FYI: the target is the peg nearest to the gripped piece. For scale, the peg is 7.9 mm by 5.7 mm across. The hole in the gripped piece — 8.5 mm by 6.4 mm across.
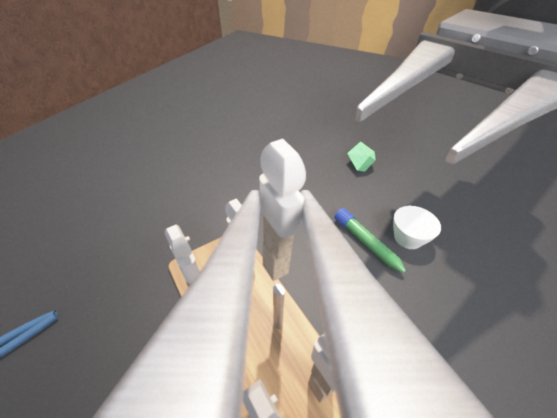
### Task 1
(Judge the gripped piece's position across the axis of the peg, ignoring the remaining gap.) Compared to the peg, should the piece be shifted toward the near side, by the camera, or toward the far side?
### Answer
Toward the near side, 4.5 mm.

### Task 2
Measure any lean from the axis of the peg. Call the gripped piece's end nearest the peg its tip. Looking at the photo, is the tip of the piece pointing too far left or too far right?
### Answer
It's pointing too far left.

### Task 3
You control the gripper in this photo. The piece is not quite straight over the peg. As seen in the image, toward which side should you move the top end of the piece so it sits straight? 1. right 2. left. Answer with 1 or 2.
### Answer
2

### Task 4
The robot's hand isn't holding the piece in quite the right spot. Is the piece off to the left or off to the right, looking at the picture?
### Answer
It's off to the left.

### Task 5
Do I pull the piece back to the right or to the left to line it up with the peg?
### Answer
right

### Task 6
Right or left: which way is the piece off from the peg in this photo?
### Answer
It's off to the left.

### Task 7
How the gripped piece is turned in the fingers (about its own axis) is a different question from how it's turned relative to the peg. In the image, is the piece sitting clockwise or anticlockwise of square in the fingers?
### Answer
anticlockwise

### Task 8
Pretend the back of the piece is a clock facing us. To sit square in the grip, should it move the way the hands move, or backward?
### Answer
It should move the way the hands move, 31°.

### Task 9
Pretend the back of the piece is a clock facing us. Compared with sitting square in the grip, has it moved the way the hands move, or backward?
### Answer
It has moved backward, 31°.
